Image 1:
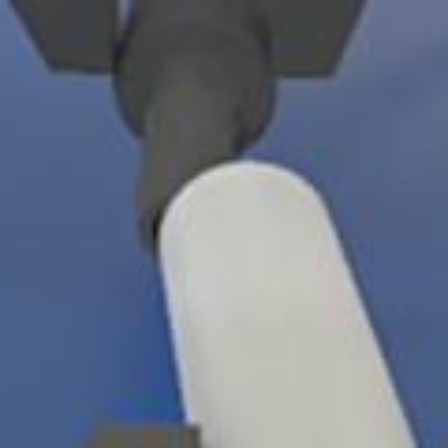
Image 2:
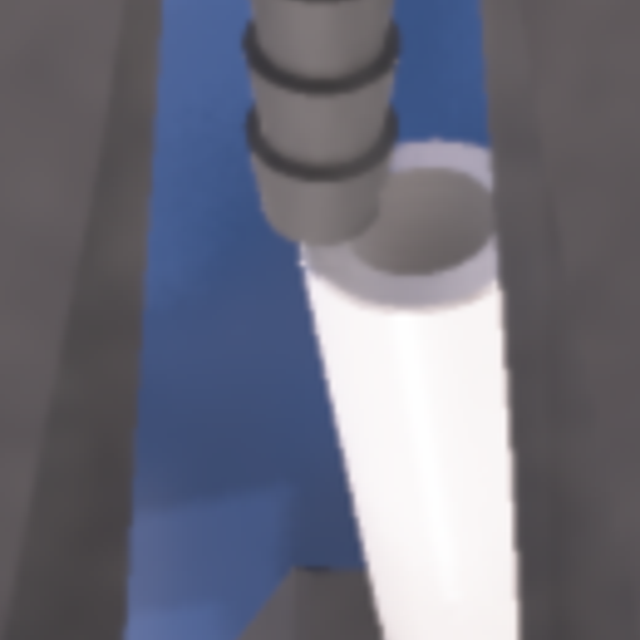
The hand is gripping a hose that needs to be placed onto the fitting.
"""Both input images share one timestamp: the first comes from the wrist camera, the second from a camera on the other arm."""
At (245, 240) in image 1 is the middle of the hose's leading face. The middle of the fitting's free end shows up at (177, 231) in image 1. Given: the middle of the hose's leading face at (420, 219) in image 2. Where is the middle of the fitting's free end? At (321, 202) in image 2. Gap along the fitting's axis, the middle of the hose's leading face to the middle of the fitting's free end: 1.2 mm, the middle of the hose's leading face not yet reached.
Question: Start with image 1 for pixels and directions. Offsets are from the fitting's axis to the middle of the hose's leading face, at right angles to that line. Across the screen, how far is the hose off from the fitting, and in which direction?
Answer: 5.2 mm to the right
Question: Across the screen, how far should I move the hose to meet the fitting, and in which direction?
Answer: 5.2 mm to the left
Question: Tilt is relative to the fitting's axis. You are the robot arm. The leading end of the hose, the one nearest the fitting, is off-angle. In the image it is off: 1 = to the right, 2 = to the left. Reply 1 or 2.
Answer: 2
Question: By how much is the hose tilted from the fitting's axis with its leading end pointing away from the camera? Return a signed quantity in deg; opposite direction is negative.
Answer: +5
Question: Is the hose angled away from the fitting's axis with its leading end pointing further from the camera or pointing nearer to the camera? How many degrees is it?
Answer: 5° further
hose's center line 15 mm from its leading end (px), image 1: (273, 344)
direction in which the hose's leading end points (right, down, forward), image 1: [-0.19, -0.58, 0.79]
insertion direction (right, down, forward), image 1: [-0.03, -0.65, 0.76]
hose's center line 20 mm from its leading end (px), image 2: (465, 477)
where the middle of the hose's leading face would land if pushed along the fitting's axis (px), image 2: (421, 203)
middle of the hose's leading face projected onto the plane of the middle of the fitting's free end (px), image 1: (245, 231)
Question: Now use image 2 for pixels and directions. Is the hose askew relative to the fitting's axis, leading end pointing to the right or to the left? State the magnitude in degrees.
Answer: 9° left
